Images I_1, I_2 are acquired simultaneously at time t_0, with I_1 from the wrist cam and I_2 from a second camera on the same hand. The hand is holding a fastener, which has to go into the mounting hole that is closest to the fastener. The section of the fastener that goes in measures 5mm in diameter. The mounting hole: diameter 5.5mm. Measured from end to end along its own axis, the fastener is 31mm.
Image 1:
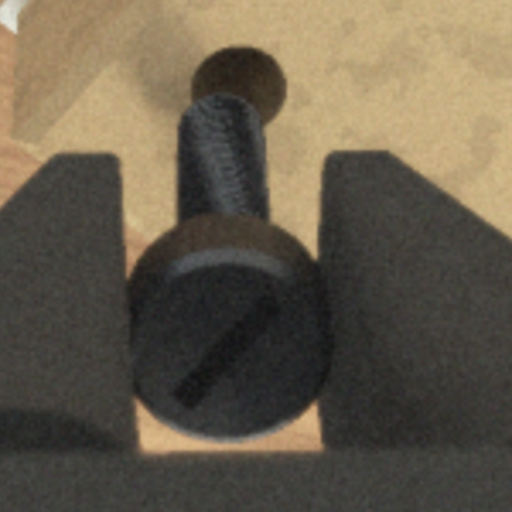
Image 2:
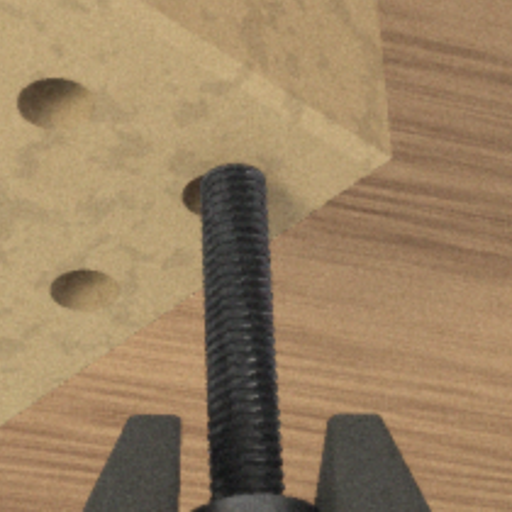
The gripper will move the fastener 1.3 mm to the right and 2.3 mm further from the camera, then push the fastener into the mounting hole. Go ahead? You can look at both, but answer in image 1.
No. That move goes the wrong way. Tilt the fastener's rear end 7.1° further from the camera, pivoting on its tip. Move the fastener 1.3 mm to the right and 2.3 mm nearer to the camera. Then guide it straight in.
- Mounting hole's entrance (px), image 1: (238, 90)
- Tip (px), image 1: (221, 133)
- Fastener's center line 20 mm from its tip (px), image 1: (224, 263)
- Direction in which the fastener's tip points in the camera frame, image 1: [0.01, -0.38, 0.92]
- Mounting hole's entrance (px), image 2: (218, 196)
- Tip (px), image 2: (232, 180)
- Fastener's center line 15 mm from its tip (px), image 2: (241, 368)
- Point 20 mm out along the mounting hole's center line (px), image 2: (215, 436)
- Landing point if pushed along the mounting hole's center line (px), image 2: (232, 175)
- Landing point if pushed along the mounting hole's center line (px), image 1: (220, 129)
